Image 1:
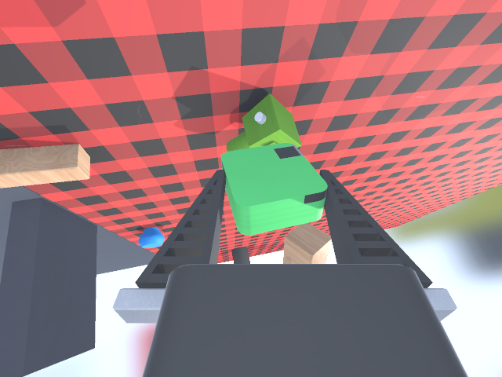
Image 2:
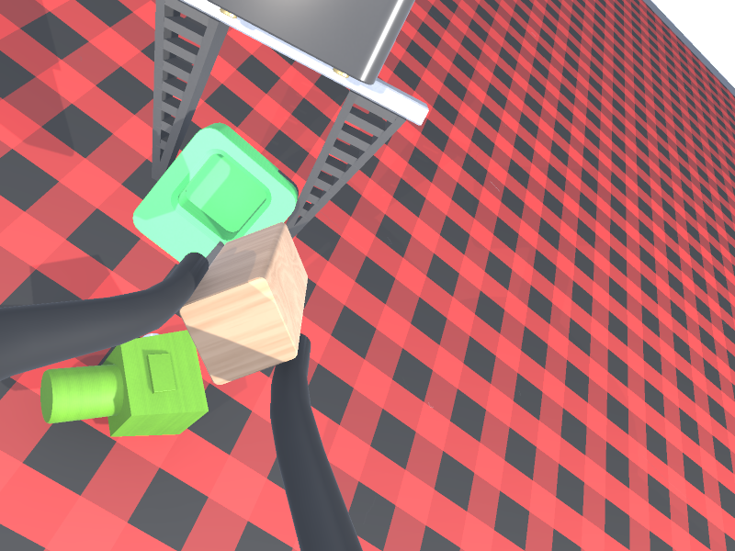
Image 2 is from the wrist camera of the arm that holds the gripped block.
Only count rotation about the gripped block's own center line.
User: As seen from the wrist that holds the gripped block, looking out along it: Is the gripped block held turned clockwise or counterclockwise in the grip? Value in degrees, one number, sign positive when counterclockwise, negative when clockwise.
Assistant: -28
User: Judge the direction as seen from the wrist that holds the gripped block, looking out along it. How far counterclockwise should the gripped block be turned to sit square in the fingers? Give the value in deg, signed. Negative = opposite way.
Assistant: 28
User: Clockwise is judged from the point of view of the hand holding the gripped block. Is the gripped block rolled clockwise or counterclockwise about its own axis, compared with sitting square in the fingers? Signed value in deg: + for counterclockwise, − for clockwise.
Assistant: -28
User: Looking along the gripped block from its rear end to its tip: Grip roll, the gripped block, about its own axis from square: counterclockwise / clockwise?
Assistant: clockwise
